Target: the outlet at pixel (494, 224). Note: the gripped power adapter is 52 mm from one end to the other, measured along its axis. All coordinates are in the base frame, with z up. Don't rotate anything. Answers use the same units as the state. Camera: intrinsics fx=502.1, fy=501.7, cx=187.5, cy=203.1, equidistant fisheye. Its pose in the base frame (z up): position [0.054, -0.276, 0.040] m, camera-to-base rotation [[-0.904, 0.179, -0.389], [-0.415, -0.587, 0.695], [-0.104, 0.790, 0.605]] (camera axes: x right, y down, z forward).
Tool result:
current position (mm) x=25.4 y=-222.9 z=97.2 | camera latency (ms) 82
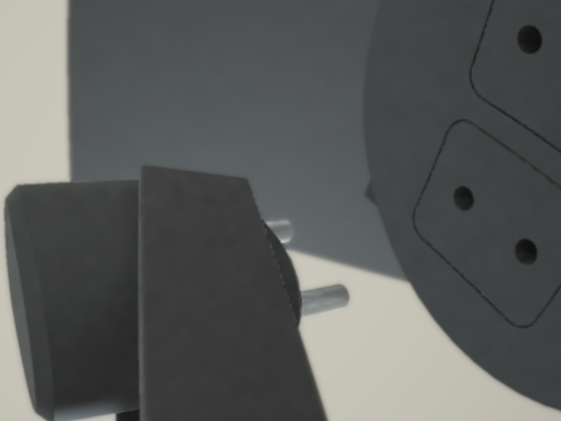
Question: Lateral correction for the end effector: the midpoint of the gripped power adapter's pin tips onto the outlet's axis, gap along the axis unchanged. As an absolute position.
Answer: x=25.0 y=-235.4 z=90.5
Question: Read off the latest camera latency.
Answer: 82 ms
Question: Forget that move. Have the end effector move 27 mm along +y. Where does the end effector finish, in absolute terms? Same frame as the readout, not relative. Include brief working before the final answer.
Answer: Now at x=25.4 y=-222.9 z=97.2
Move by x=0.0 y=27.0 z=0.0
x: 25.4 + 0.0 = 25.4
y: -222.9 + 27.0 = -195.9
z: 97.2 + 0.0 = 97.2
Answer: x=25.4 y=-195.9 z=97.2
